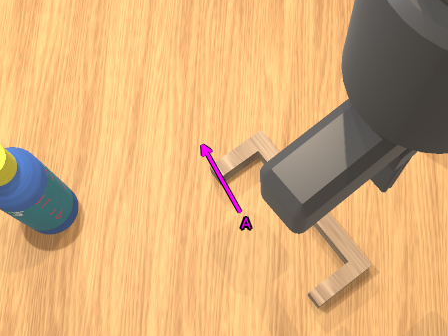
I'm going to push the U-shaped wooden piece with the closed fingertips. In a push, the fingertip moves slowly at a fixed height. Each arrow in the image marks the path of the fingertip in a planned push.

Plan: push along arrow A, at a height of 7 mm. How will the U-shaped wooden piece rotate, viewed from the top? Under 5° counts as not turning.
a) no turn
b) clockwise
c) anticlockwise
b
